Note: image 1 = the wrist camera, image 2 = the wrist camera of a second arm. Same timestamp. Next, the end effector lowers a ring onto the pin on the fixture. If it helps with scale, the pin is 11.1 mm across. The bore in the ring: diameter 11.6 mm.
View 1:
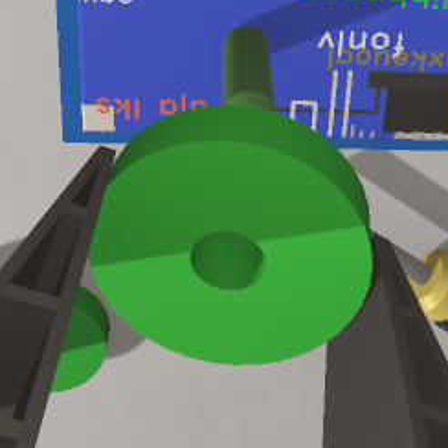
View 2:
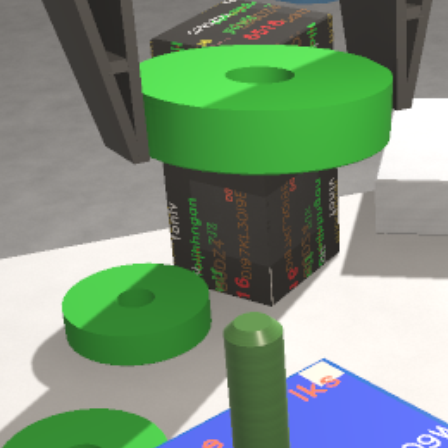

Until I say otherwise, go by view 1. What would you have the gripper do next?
Swing the ring's tail end 7 degrees right and 2 degrees towards the camera, pivoting on its leading end. Move the ring 3.1 mm right and 1.8 mm away from the camera. Then slide it straight on.
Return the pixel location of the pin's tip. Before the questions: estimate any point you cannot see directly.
(249, 119)
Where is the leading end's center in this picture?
(235, 218)
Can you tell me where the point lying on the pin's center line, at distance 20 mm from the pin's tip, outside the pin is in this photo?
(252, 173)
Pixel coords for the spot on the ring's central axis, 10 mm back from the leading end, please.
(227, 260)
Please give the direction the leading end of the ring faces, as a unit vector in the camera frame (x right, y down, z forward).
[0.09, -0.42, 0.90]
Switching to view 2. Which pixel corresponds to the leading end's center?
(259, 135)
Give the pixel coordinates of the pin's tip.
(252, 321)
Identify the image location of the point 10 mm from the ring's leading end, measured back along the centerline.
(259, 75)
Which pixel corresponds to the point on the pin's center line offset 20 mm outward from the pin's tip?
(245, 222)
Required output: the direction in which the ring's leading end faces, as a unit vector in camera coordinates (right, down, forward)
[0.00, 0.88, 0.47]
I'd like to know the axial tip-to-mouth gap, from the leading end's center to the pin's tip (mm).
35.6
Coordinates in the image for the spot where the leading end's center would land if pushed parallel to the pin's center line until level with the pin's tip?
(271, 318)
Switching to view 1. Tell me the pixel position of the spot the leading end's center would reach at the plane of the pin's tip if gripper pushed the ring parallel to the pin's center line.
(234, 112)
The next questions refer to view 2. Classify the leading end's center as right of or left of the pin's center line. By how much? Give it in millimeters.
3.5 mm right
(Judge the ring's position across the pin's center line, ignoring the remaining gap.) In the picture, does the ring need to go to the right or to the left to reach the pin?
It needs to go to the left.
